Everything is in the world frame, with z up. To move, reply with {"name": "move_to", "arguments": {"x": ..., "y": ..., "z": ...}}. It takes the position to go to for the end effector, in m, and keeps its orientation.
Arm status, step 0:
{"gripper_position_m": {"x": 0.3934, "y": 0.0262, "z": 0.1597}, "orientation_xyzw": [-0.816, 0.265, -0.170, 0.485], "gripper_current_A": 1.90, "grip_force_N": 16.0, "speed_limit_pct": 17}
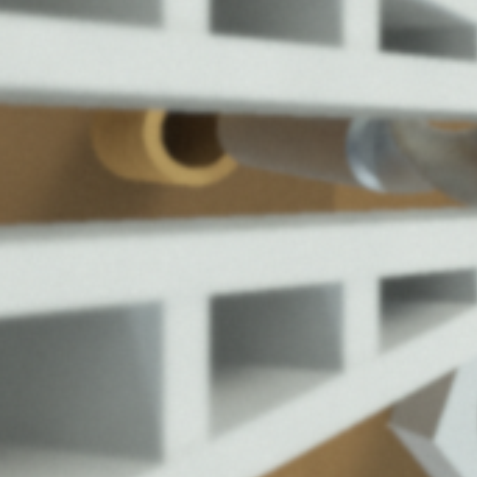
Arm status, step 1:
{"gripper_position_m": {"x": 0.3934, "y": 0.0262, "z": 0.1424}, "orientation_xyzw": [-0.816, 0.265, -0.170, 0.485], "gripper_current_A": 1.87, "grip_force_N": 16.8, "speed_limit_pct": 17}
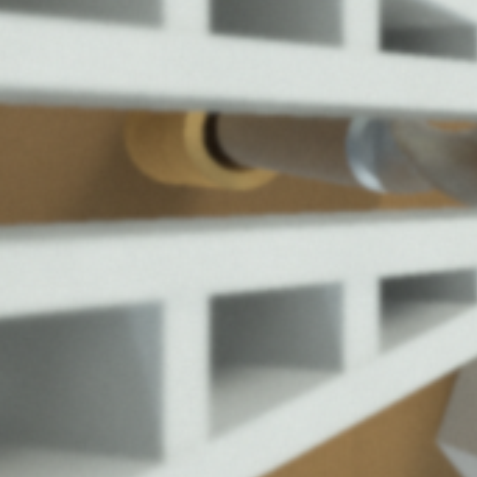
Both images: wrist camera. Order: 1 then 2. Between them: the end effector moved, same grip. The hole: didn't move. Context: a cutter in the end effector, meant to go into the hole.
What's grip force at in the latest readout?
16.8 N

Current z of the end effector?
0.1424
